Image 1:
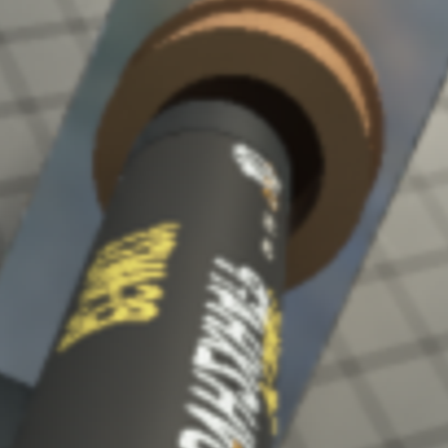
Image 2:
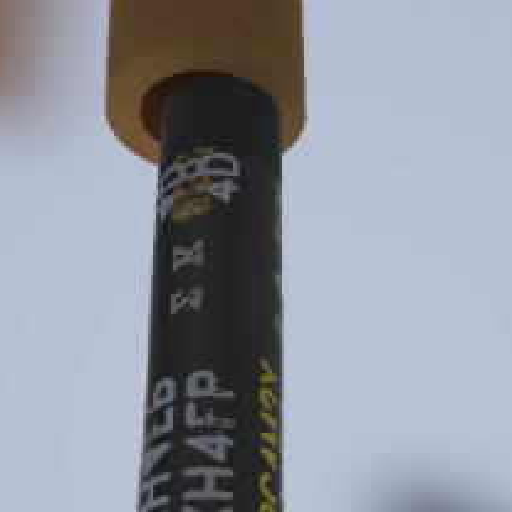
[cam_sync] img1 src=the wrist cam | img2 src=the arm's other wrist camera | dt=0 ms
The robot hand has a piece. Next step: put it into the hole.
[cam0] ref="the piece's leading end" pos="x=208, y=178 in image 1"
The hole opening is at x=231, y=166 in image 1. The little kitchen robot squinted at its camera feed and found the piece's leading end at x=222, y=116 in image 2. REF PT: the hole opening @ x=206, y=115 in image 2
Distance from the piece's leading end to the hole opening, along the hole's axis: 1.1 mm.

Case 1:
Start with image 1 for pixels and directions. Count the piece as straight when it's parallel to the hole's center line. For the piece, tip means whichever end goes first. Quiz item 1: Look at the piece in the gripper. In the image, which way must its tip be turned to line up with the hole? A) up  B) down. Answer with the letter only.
B

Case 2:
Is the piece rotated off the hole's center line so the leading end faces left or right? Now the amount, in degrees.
left, 1°

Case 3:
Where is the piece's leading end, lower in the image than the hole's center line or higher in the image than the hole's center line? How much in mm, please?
lower, 1.1 mm

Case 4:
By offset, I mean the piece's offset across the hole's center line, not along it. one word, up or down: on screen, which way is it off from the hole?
down
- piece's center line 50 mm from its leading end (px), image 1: x=168, y=350
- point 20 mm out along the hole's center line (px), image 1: x=218, y=195
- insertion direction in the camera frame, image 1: [0.03, -0.11, 0.99]
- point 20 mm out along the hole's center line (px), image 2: x=205, y=235
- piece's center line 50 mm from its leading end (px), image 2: x=213, y=422
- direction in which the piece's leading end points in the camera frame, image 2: [-0.01, -0.89, 0.46]
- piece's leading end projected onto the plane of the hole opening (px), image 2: x=222, y=110
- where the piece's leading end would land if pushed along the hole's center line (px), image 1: x=209, y=176

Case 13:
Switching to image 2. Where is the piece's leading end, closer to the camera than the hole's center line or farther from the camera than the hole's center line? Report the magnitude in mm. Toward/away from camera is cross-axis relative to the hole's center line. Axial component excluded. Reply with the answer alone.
closer, 1.3 mm
